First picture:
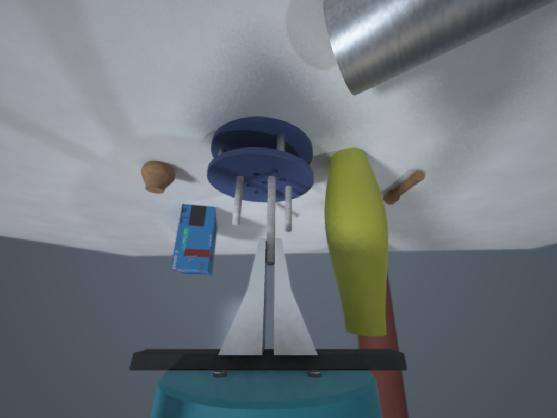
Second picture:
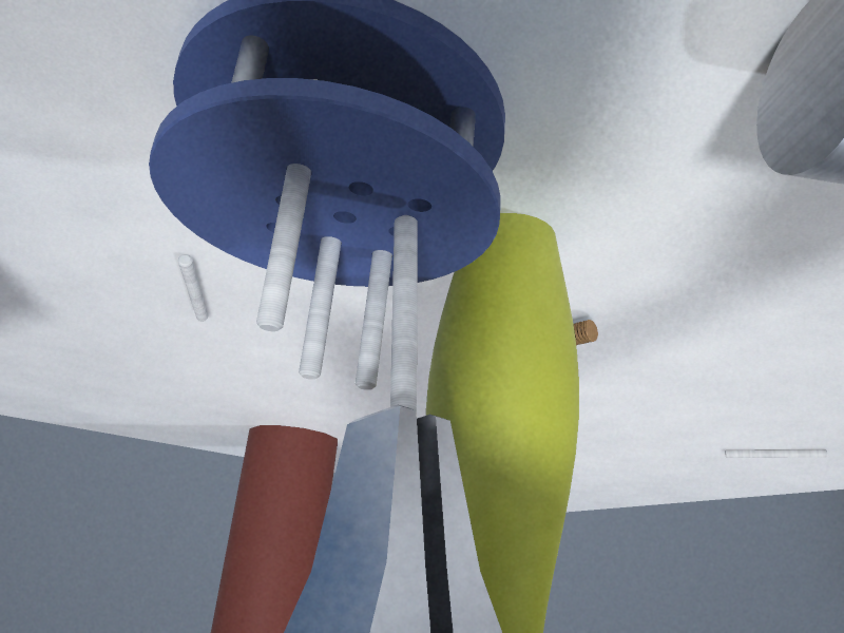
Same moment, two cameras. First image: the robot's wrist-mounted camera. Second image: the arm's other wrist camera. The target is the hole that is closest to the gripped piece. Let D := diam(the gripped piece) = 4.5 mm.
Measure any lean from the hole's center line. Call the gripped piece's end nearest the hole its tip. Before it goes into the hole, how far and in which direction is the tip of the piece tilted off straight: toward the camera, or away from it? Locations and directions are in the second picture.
4° away from the camera
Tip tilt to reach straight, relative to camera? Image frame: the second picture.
4° toward the camera.
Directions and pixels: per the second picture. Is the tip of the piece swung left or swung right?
It's swung left.
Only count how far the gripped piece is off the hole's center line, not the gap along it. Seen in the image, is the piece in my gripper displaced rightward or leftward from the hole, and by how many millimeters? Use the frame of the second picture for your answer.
Leftward, 2.4 mm
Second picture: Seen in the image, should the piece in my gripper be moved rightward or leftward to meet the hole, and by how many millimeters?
Rightward, 2.4 mm
